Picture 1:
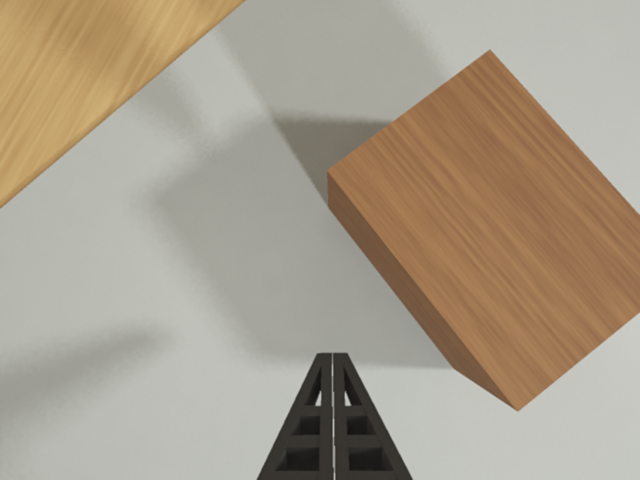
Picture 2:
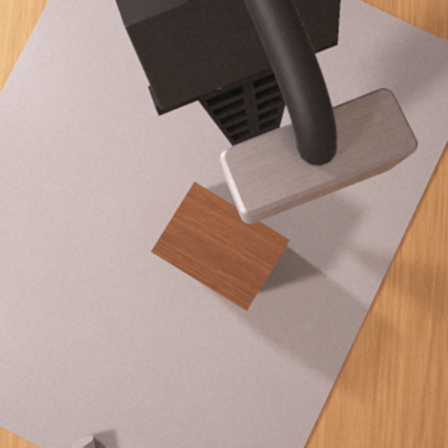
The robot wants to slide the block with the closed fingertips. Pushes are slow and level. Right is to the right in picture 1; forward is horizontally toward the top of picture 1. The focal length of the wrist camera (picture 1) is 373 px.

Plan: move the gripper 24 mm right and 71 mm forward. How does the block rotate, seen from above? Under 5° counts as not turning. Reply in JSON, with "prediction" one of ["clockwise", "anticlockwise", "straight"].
{"prediction": "clockwise"}
